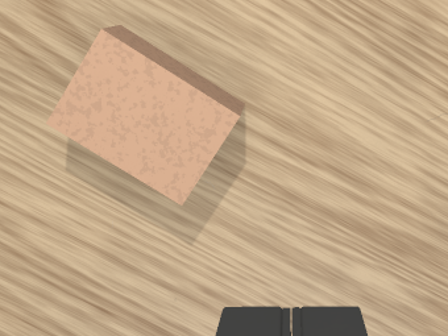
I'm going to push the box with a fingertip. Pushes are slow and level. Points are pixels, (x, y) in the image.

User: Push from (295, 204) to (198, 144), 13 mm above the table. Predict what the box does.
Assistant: It slides along with almost no turn.

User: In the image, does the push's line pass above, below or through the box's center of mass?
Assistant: Through it

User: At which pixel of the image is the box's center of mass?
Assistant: (150, 113)

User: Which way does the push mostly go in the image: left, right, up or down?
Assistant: left
